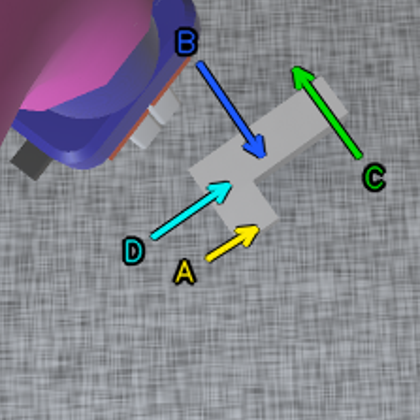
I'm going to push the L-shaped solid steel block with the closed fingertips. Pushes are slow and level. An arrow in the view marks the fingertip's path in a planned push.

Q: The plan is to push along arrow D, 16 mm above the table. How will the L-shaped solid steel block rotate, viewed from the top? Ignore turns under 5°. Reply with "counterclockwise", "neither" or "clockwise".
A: neither
